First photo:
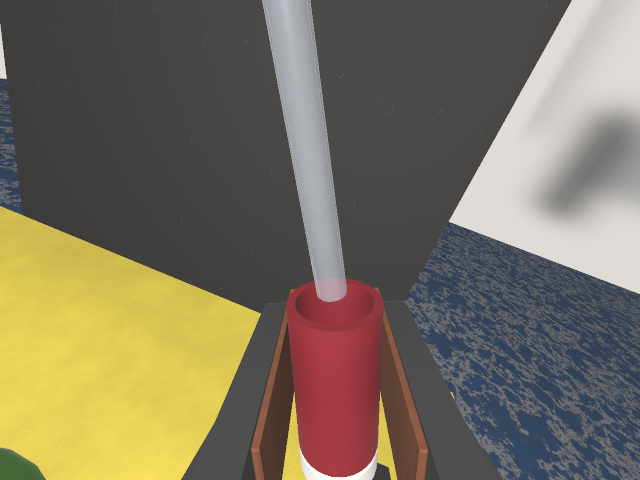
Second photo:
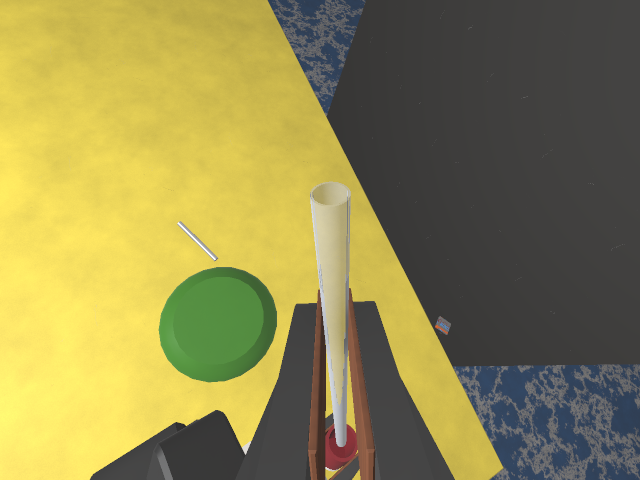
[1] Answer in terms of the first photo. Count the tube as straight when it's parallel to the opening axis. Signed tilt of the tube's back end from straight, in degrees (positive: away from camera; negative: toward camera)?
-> -7°
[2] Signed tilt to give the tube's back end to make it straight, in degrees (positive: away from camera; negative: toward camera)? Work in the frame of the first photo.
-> +7°
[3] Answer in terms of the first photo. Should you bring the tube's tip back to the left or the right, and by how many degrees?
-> The left, 6°
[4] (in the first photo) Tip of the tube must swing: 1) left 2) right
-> 1
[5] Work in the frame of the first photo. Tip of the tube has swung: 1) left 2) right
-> 2
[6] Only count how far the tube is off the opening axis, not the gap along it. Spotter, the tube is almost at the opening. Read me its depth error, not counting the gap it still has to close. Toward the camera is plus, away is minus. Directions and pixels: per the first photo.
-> +0.7 mm
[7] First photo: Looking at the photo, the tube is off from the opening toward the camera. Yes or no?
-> Yes
